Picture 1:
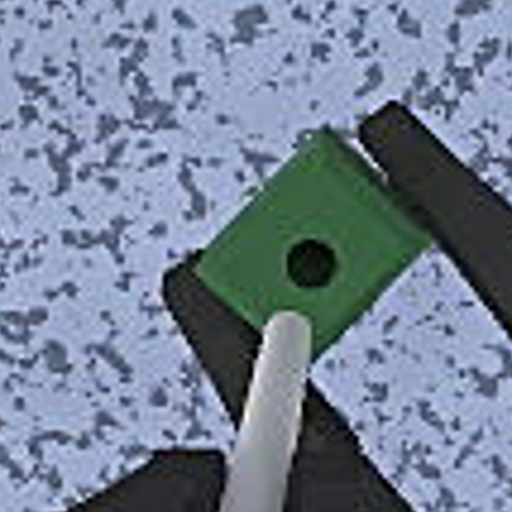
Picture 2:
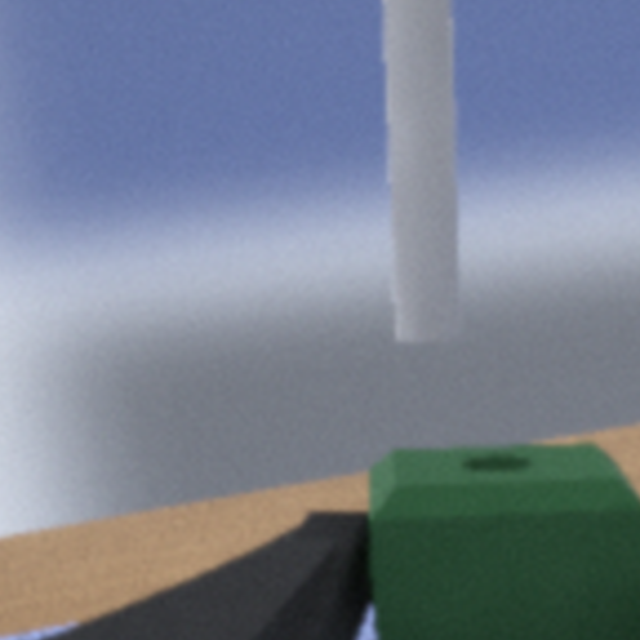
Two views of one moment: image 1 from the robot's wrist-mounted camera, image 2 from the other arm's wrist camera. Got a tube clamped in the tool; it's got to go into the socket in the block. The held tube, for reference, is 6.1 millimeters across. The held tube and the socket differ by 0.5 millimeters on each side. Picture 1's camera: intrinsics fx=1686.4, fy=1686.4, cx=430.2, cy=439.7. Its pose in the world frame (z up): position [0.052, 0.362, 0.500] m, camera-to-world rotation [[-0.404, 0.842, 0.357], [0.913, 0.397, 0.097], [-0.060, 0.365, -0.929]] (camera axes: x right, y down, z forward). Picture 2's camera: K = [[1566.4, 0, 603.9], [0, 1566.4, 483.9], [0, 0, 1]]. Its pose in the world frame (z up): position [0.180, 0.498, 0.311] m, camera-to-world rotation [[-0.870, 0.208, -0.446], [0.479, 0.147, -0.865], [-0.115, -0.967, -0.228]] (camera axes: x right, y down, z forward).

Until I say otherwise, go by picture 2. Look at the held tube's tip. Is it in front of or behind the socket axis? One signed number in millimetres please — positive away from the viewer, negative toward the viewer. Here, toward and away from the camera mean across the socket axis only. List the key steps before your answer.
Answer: Picture 2: tip at [428, 337], socket at [497, 463]
Picture 1: tip at [288, 334], socket at [311, 264]
Let g be the gap along the axis, d the offset away from picture 2's camera, and s the offset to the right in picture 2
s ≈ -6.2 mm
In picture 2 it looks 11.9 mm out along the axis: 0.98 g + 0.22 d = 11.9
In picture 1 it looks -1.3 mm across the axis (right is positive): -0.81 d + 0.59 s = -1.3
Solving: g = 12.8 mm, d = -2.9 mm
So: -2.9
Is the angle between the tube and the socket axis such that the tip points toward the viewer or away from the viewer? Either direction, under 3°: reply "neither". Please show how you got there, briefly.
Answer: If it were straight, the tube would be seen about 82° from end-on
It's seen about 82° from end-on
Its rear end leans 82 - 82 = 0°
So: neither
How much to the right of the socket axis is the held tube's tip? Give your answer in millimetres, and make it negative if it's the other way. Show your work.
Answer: Tip at [428, 337], socket at [497, 463]
Gap along the axis ≈ 12.9 mm
Pushed straight in, it lands at [432, 472]
Its miss has a component of 64.8 px to the left
Scale that way ≈ 10.39 px/mm
Offset = 64.8 / 10.39 = 6.2 mm
So: -6.2
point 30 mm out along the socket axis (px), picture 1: [302, 317]
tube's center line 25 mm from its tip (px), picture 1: [277, 387]
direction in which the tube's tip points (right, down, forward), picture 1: [-0.03, -0.31, 0.95]
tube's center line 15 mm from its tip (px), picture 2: [423, 174]
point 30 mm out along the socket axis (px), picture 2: [490, 150]
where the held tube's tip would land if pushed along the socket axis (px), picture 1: [293, 310]
